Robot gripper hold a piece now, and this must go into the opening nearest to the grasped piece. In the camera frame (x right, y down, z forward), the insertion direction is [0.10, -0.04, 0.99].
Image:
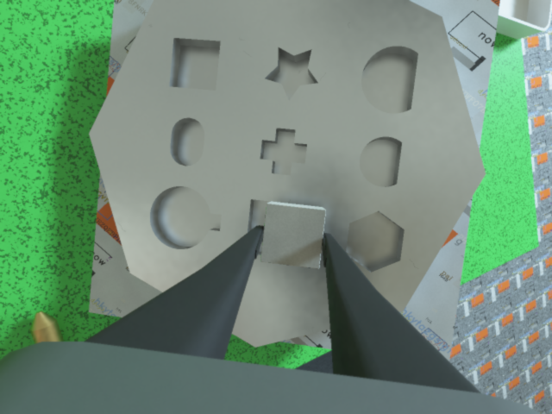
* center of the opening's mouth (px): (274, 229)
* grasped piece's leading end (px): (293, 229)
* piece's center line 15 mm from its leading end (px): (293, 232)
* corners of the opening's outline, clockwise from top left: (250, 199), (305, 205), (298, 260), (245, 253)
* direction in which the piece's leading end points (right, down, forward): [0.04, -0.05, 1.00]
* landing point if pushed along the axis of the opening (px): (295, 227)

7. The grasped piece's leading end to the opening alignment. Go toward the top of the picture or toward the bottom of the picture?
down

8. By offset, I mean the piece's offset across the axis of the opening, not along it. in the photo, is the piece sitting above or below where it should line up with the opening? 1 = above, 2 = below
1

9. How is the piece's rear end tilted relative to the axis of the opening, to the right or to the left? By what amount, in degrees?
3 degrees right

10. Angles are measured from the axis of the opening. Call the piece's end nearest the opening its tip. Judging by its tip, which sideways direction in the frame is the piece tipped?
Left

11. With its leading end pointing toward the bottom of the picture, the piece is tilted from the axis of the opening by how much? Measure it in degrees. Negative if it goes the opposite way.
0

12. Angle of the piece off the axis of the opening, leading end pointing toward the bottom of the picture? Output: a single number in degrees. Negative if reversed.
0
